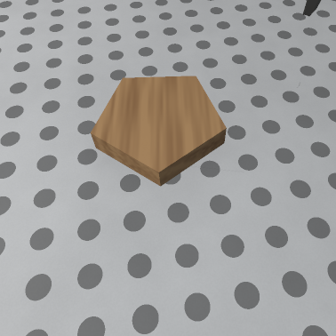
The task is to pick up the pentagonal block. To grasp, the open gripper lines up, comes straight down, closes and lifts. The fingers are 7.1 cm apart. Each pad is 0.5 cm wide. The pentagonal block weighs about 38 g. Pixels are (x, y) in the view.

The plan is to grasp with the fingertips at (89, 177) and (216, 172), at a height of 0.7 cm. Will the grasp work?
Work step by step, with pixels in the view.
Way in: clear.
The fingers overlap it by 0.8 cm from their tips.
They only catch its edge, so the first finger pushes it aside.
Answer: No
